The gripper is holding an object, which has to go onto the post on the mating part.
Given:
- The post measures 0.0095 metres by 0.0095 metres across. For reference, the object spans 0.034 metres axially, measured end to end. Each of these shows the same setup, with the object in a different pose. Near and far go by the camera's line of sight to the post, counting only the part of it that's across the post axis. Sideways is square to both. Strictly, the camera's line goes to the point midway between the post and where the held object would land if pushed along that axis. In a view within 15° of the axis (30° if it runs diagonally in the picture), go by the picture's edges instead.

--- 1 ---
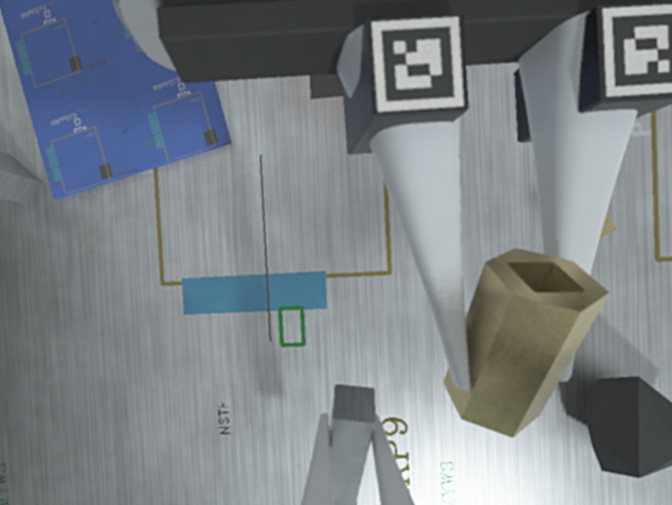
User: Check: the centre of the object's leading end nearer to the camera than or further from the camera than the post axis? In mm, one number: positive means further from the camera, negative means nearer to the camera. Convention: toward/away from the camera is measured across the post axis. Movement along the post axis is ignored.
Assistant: 14.5
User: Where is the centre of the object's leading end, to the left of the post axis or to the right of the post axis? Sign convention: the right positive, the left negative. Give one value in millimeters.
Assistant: 27.1
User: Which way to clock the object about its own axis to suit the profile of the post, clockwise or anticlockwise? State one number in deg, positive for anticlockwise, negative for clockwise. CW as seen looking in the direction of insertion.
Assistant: -12
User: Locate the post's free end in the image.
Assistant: x=354, y=402
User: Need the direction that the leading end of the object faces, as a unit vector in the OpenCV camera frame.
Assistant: [-0.04, 0.82, 0.57]
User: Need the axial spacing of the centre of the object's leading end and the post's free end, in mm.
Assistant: 1.1

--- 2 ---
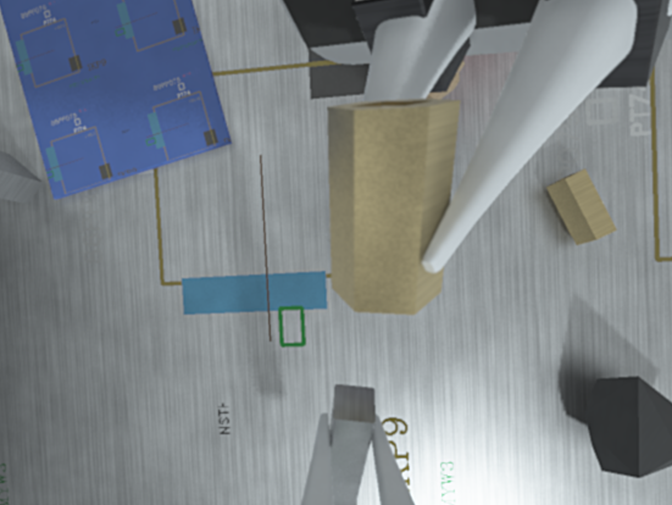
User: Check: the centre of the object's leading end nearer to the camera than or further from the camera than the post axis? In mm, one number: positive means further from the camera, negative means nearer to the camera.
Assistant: 6.2
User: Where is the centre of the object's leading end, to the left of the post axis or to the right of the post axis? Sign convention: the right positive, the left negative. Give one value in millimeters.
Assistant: 2.1
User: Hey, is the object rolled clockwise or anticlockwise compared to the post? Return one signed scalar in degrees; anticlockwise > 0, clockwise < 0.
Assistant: -35
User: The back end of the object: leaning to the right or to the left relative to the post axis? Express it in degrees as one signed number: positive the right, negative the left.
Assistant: -8
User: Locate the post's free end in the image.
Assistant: x=354, y=402
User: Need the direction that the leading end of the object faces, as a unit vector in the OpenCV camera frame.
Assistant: [0.06, 0.90, 0.43]
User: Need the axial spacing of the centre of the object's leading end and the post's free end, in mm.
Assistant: 29.5

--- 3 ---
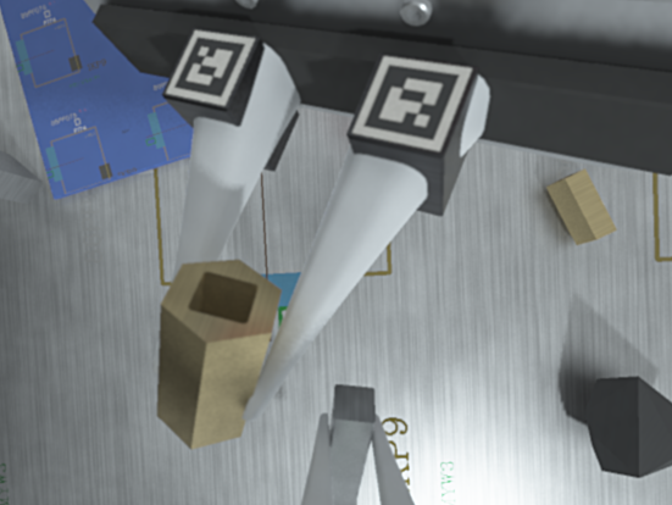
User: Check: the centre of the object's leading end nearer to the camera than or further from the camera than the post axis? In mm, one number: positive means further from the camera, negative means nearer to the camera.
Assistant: -1.9
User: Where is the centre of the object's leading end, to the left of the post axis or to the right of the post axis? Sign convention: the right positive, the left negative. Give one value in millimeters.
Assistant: -33.2
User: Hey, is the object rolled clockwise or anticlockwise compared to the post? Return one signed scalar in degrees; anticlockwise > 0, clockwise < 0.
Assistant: -1
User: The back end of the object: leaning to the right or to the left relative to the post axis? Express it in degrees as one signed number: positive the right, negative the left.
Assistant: 13
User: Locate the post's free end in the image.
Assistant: x=354, y=402
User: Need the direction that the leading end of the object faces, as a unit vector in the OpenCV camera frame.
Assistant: [-0.23, 0.73, 0.65]
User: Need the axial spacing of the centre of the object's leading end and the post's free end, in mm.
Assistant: 3.4

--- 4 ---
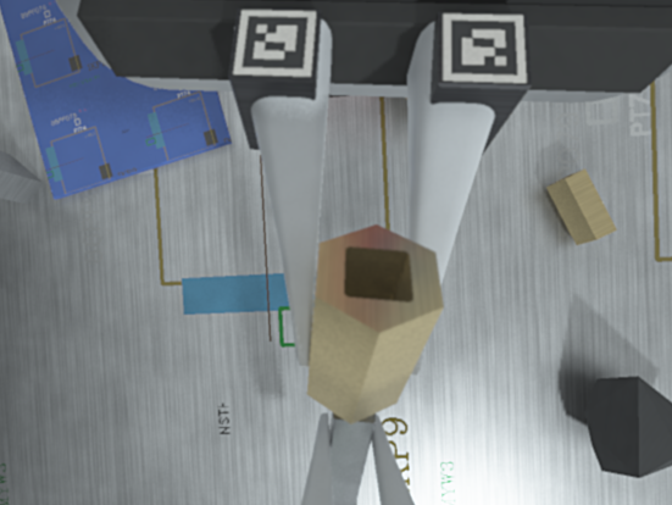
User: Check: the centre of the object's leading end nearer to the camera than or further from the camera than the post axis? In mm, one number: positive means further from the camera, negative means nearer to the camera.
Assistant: -1.6
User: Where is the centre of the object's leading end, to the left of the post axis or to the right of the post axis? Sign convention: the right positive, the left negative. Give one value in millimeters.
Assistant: -1.5
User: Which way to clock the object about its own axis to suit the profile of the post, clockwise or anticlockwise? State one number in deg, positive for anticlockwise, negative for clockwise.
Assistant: -1
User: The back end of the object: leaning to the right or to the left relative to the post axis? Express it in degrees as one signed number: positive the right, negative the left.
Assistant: 3
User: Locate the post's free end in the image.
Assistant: x=354, y=402
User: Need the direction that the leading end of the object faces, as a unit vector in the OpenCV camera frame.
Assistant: [-0.01, 0.62, 0.78]
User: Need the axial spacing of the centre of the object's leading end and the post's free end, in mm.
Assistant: 11.5

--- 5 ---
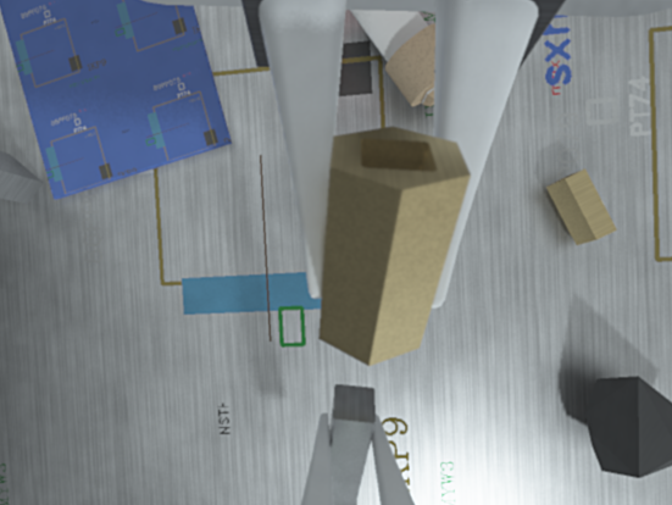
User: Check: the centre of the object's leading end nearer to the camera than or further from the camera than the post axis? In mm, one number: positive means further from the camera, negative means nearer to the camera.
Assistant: 0.0
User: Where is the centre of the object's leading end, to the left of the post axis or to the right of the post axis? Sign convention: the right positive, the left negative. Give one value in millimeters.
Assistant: 0.0
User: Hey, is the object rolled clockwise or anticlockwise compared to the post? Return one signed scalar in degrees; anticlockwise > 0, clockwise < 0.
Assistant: 0
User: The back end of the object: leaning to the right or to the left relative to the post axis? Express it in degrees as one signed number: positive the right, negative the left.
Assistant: 0
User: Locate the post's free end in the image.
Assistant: x=354, y=402
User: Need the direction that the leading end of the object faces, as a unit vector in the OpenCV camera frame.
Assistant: [-0.01, 0.76, 0.65]
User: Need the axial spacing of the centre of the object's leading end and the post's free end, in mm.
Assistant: 26.0

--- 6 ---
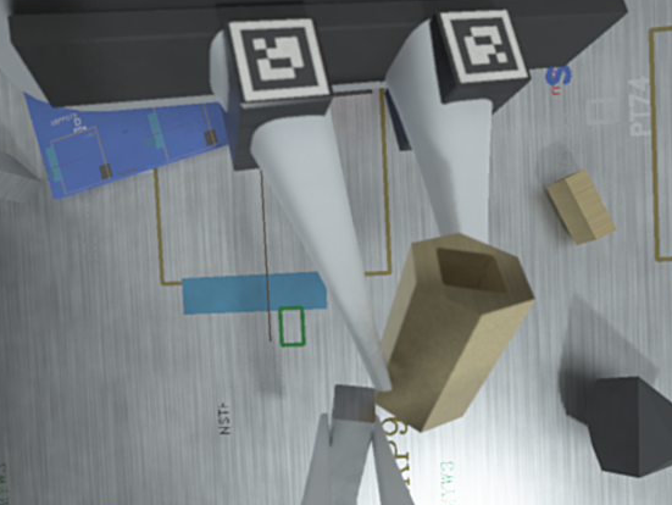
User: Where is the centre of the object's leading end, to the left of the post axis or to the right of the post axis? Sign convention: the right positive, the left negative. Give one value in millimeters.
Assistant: 12.1
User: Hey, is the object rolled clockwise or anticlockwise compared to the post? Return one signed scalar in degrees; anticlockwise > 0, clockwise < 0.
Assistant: -1
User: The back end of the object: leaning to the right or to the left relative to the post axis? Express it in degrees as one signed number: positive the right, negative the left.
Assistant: 4
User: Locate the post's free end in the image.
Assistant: x=354, y=402
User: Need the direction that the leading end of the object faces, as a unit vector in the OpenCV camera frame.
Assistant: [-0.07, 0.74, 0.67]
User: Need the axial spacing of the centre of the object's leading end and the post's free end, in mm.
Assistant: 7.8

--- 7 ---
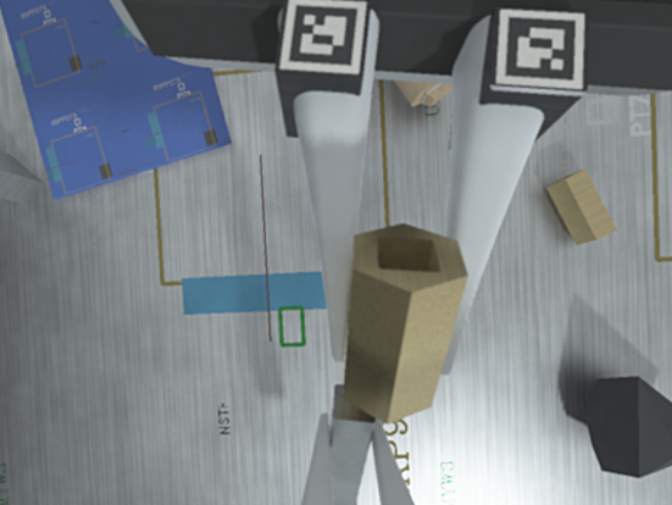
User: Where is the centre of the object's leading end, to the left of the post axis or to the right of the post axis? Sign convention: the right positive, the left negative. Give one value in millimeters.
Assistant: 5.8
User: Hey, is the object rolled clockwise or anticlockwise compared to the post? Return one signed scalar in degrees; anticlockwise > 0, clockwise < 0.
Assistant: -1
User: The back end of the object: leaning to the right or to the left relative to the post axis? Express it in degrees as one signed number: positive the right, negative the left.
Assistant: -2
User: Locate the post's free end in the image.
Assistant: x=354, y=402
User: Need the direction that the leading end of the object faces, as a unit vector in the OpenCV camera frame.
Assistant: [0.02, 0.79, 0.61]
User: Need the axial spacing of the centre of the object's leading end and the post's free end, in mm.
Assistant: 7.8

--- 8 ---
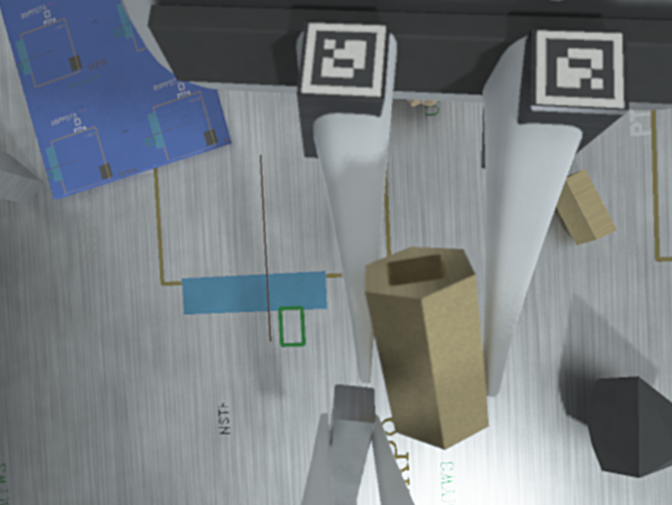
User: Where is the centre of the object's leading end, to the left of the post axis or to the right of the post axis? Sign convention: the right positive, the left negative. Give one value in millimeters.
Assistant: 17.4
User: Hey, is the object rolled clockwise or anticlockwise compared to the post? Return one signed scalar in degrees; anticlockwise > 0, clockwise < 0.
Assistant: -1
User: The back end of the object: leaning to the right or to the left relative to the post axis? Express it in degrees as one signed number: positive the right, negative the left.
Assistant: -20
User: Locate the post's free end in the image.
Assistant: x=354, y=402
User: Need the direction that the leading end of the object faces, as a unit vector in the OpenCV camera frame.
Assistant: [0.26, 0.87, 0.42]
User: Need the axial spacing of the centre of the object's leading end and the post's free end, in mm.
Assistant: 5.6
